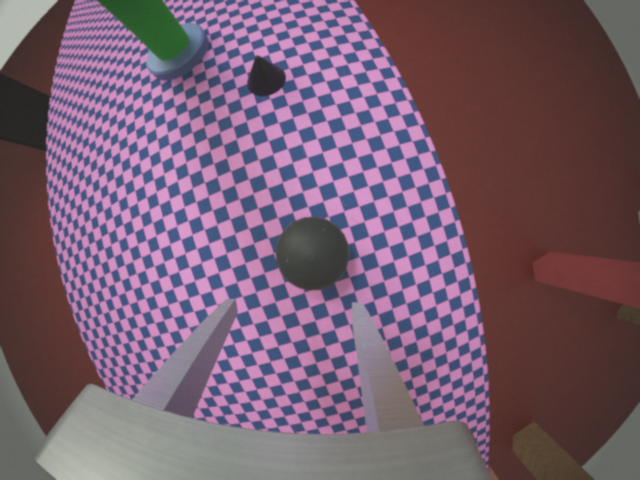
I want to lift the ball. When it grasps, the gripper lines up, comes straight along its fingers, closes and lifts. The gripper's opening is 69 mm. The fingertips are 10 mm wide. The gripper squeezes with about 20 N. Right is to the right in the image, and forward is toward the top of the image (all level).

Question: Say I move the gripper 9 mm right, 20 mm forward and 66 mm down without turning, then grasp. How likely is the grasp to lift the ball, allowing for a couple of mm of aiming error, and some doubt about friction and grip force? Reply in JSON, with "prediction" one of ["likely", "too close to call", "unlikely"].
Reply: {"prediction": "too close to call"}

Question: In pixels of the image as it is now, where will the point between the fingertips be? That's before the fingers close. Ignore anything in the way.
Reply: [312, 260]

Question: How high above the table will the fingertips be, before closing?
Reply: 48 mm

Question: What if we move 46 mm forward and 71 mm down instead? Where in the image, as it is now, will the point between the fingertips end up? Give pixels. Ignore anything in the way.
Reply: [302, 229]

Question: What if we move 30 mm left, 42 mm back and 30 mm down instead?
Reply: [259, 346]

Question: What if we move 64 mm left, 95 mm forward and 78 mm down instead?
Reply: [233, 176]

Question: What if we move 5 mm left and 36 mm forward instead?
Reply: [283, 246]

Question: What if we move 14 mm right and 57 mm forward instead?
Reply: [317, 209]

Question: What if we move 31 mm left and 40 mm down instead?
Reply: [258, 291]

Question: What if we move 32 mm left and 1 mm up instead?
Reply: [241, 306]

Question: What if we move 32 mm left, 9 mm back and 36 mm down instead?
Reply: [256, 303]
